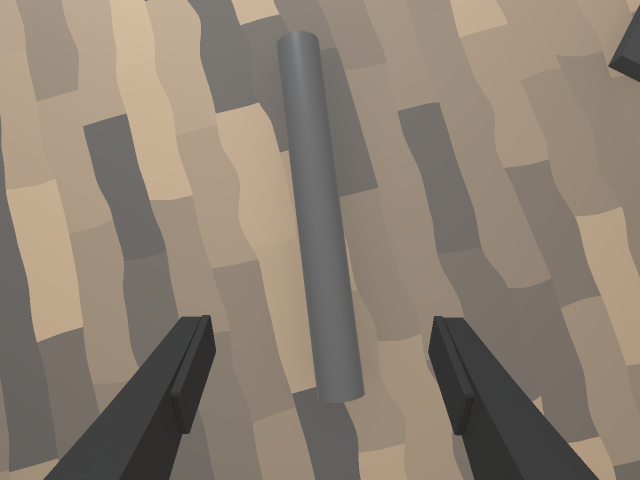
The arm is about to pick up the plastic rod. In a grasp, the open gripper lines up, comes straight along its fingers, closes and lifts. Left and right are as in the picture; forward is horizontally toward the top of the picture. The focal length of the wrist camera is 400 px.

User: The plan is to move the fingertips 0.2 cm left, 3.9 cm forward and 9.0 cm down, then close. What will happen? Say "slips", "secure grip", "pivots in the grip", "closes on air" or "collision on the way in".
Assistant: closes on air

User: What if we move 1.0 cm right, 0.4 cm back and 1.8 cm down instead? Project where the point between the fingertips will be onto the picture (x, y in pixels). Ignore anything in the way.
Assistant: (353, 338)

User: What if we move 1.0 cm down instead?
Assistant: (322, 329)
